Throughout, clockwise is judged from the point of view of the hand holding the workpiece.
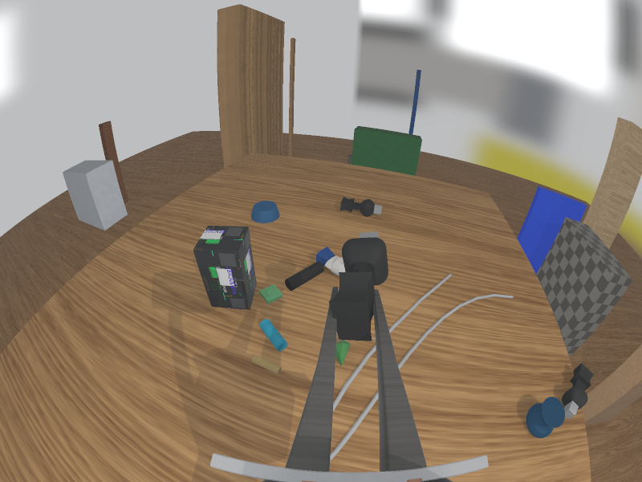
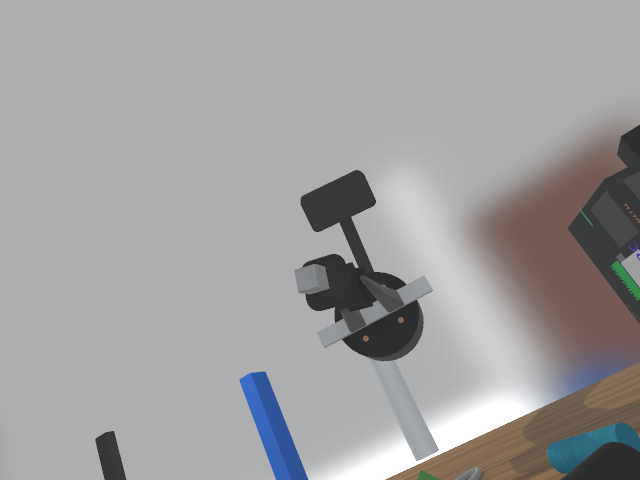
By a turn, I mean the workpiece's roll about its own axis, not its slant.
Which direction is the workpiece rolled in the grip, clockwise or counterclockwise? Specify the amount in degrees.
15 degrees counterclockwise
